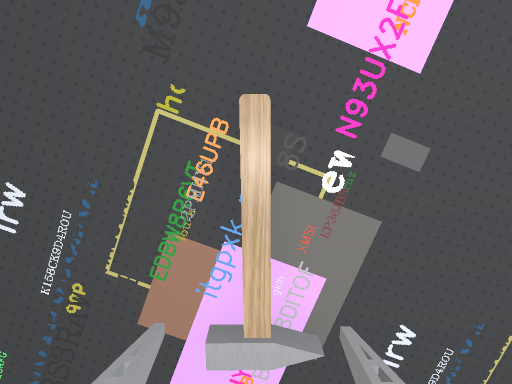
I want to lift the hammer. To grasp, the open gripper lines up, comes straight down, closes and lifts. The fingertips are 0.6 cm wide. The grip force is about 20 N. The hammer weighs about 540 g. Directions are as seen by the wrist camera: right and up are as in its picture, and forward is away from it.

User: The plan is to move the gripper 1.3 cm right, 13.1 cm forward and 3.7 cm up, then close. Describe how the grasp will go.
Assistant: It swings in the fingers, since they grip too far from its center of mass.

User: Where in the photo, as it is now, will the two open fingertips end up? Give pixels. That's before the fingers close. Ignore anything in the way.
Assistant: (226, 216) and (313, 218)

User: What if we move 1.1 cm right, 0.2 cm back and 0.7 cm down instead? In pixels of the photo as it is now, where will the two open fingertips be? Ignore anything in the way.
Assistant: (188, 348) and (367, 351)

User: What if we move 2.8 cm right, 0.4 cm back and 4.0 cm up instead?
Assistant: (228, 237) and (409, 241)
